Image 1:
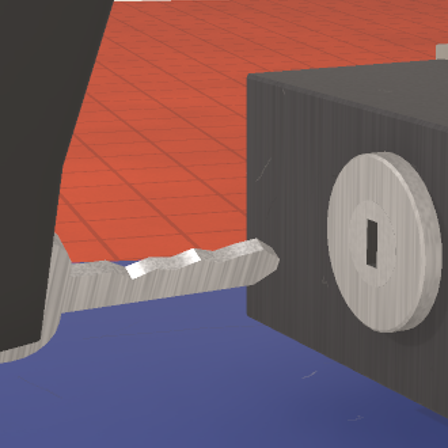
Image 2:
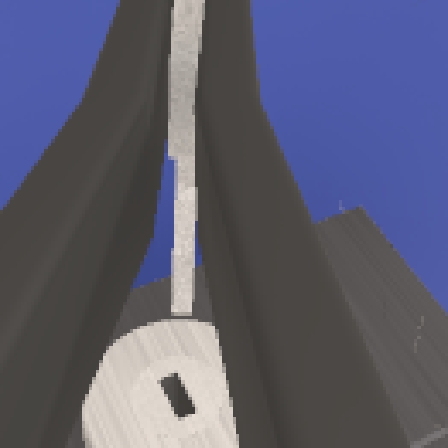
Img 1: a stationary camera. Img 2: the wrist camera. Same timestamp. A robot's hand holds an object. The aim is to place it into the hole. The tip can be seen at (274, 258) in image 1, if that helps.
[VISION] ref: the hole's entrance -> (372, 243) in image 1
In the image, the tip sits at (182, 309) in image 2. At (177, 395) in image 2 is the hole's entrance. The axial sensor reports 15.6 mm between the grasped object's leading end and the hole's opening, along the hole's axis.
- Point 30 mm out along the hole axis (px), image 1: (180, 270)
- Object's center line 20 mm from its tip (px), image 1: (140, 277)
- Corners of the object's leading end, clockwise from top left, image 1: (272, 247), (279, 259), (276, 269), (268, 258)
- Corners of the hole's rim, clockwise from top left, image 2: (158, 380), (176, 372), (197, 412), (178, 420)
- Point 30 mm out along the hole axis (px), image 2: (182, 228)
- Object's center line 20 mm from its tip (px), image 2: (186, 191)
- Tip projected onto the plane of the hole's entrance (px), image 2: (179, 392)
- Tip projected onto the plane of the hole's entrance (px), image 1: (370, 245)

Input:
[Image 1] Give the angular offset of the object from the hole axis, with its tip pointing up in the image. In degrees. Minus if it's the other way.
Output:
0

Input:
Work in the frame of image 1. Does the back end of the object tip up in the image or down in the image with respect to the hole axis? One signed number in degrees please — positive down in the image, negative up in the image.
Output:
0

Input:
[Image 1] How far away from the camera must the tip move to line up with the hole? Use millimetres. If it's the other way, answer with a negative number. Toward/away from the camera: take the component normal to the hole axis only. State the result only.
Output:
-1

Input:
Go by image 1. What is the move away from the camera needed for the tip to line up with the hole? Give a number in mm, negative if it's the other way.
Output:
-1

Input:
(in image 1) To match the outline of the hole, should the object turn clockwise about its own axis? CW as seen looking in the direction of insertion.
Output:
No

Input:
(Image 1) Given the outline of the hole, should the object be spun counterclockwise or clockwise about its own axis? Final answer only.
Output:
Counterclockwise

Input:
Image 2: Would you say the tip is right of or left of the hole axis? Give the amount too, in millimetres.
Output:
0 mm
